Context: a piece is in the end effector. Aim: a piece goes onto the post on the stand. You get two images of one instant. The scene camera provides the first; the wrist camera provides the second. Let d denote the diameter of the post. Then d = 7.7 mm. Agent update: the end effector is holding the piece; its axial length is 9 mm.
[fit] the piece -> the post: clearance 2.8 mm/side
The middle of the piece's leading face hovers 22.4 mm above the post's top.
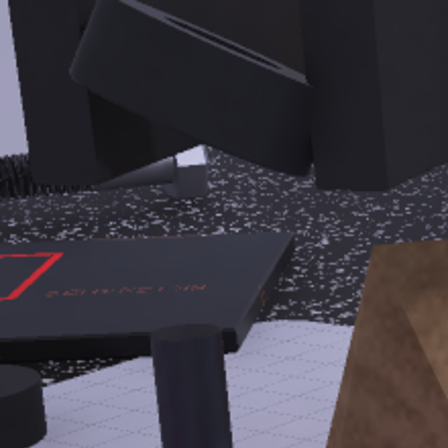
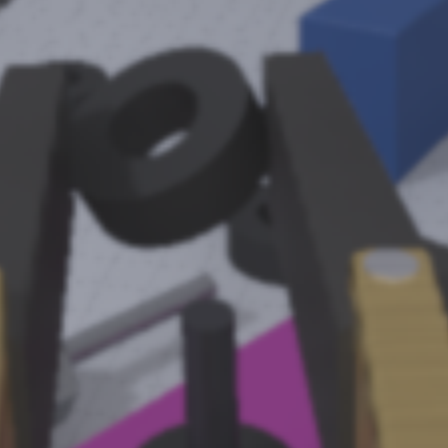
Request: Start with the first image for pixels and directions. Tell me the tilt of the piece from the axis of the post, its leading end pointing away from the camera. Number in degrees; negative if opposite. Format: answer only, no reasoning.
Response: -2
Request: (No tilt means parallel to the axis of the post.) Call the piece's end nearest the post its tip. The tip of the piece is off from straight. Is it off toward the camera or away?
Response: toward
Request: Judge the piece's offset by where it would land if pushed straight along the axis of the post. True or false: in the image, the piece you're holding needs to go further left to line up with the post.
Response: True
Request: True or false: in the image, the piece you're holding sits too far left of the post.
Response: False
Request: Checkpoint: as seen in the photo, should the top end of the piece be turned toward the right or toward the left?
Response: left
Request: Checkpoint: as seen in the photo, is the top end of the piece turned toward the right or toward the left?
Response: right
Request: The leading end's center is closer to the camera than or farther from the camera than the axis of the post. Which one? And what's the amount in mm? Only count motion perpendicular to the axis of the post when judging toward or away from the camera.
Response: closer, 1 mm
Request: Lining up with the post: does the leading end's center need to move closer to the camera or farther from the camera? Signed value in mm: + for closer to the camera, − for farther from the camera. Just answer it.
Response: -1
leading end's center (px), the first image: [189, 126]
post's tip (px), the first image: [185, 332]
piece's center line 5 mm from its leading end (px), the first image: [207, 82]
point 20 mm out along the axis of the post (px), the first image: [166, 149]
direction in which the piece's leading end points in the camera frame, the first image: [-0.41, 0.90, 0.15]
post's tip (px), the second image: [207, 313]
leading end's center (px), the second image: [182, 168]
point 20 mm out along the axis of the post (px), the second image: [202, 181]
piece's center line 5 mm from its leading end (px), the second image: [166, 142]
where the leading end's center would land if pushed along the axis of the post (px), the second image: [189, 317]
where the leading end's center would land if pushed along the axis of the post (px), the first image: [210, 331]
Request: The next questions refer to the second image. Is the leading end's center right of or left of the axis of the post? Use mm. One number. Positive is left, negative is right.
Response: 3
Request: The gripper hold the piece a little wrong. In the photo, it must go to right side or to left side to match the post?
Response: Right side
